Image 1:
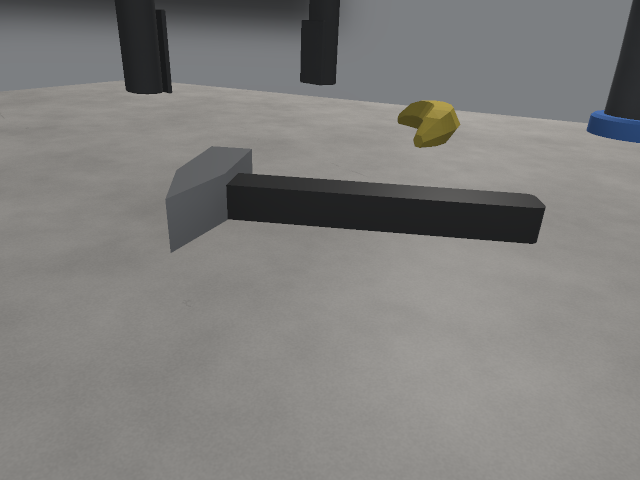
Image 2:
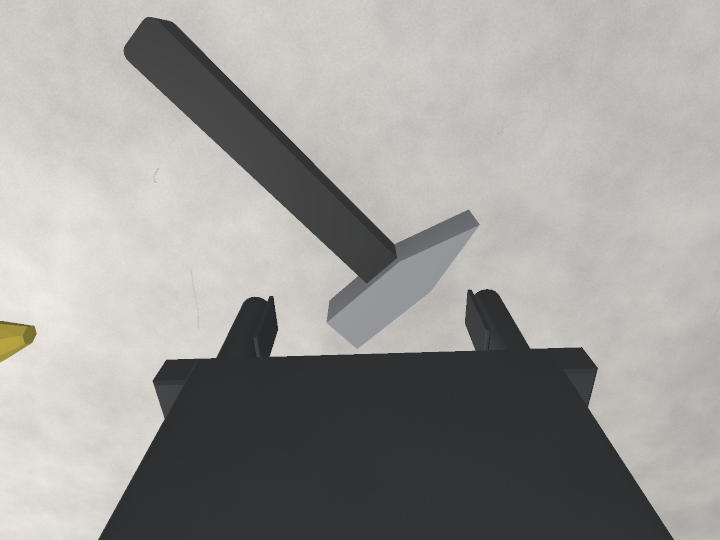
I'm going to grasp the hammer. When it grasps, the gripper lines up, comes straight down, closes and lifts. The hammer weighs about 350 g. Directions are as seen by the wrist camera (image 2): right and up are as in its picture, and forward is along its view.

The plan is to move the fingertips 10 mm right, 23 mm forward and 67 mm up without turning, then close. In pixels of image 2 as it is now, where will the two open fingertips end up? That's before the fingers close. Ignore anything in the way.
(305, 167) and (474, 161)

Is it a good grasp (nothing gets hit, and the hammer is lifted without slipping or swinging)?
No.

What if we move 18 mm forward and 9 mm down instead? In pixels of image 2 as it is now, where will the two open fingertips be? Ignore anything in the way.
(283, 328) and (456, 322)

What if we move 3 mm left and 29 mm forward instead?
(281, 306) and (444, 301)

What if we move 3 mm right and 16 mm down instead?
(282, 349) and (472, 344)

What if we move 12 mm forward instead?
(281, 310) and (459, 304)
